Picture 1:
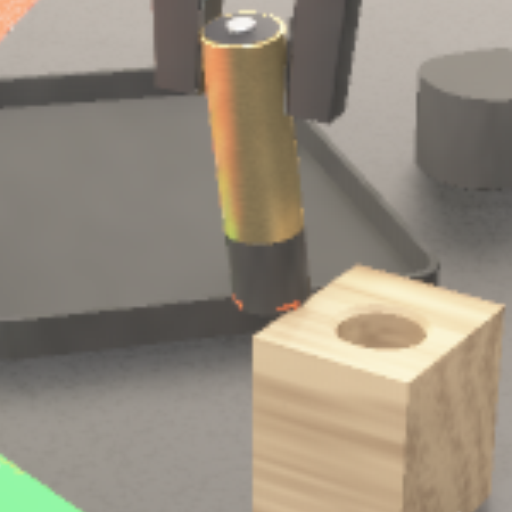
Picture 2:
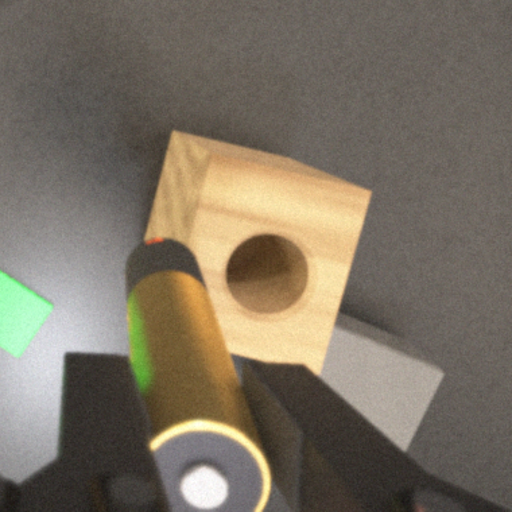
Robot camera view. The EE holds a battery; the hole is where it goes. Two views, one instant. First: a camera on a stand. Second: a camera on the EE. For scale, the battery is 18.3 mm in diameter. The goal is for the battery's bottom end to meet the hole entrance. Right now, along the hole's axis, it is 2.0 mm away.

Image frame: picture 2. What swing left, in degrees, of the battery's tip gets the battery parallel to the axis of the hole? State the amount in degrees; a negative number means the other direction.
4
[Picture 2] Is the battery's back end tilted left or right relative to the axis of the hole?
Left
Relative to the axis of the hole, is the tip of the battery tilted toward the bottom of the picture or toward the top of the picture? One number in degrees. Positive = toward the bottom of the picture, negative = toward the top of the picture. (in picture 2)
-6
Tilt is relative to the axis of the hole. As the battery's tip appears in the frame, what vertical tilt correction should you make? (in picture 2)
Tip tilted down
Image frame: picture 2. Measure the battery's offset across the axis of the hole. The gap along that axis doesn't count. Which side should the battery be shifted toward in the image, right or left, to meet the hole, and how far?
Right, 27.0 mm
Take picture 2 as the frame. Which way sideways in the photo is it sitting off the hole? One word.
left
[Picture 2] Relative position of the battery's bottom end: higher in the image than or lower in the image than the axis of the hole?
Higher
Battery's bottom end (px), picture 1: (272, 296)
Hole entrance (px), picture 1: (381, 326)
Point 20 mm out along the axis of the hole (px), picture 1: (384, 245)
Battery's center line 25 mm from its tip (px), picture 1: (261, 199)
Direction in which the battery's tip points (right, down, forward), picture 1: [0.02, 0.76, 0.65]
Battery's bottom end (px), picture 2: (161, 271)
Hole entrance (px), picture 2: (269, 276)
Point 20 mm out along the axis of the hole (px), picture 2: (301, 309)
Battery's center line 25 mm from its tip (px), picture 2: (172, 326)
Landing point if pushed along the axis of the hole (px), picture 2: (160, 268)
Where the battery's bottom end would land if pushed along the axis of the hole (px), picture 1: (272, 304)
